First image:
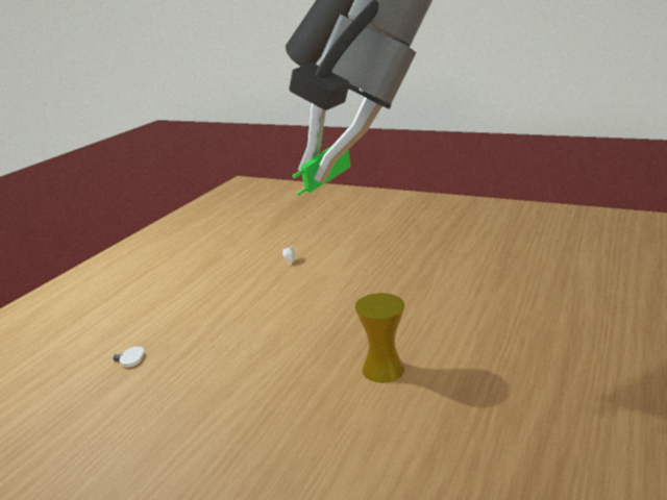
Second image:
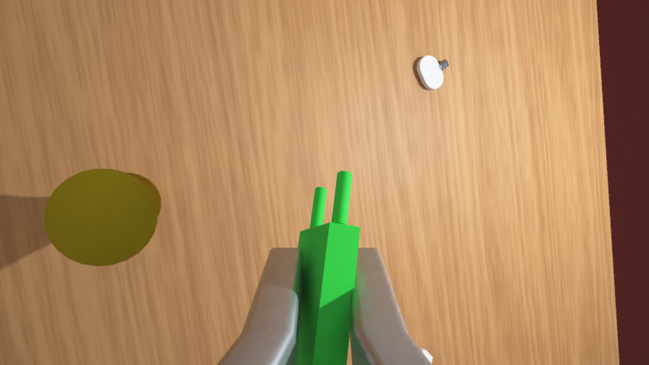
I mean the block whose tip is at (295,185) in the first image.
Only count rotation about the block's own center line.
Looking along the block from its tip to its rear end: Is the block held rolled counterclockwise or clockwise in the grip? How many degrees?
16.2 degrees counterclockwise

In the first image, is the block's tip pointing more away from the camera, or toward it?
Toward

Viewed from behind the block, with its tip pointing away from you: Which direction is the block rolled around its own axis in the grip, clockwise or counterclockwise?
Clockwise

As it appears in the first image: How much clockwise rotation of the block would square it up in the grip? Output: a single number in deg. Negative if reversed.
16.2
